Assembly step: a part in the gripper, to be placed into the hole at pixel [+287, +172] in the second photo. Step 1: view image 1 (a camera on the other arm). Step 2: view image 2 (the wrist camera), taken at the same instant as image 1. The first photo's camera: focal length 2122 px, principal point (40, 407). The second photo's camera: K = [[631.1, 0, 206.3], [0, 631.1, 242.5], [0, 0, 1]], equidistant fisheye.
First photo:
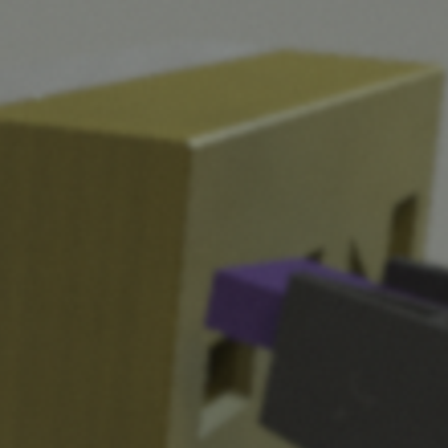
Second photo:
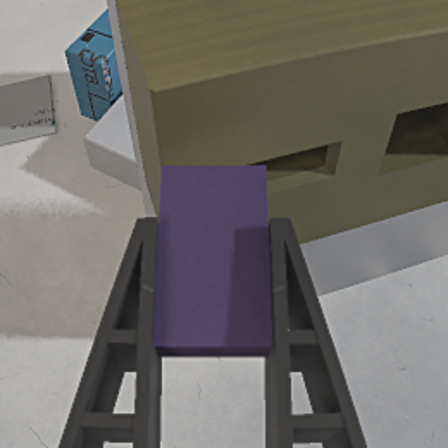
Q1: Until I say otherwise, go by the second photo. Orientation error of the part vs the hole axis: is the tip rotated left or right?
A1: Right

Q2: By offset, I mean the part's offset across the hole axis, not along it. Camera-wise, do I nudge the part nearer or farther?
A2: farther

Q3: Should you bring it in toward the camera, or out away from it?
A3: Out away from it

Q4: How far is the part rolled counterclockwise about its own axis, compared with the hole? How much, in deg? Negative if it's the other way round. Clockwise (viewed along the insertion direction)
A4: 0

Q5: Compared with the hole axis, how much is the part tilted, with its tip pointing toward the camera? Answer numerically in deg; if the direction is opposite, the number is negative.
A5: 1

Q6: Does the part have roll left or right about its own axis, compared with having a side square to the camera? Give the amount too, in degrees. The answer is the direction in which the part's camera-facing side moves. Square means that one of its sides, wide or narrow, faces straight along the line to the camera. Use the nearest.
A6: 0°

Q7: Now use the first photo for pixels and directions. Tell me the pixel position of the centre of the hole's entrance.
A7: (230, 374)

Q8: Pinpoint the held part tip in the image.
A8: (251, 291)

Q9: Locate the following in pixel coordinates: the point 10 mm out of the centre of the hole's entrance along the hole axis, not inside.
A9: (326, 389)

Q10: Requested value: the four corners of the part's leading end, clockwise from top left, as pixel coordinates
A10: (213, 269), (297, 257), (286, 311), (202, 326)

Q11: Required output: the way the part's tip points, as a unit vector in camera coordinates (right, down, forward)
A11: [-0.76, -0.31, 0.57]

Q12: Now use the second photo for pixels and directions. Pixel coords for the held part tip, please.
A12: (213, 175)

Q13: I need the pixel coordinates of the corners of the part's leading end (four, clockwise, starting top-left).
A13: (161, 164), (266, 165), (263, 184), (164, 184)

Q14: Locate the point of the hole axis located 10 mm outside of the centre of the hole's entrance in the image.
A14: (311, 221)

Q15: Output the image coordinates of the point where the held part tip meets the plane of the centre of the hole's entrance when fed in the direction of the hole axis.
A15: (203, 148)

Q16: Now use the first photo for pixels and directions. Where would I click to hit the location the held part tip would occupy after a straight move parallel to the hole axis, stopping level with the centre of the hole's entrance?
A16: (199, 283)

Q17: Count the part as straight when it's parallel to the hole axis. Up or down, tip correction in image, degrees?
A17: Down 10°
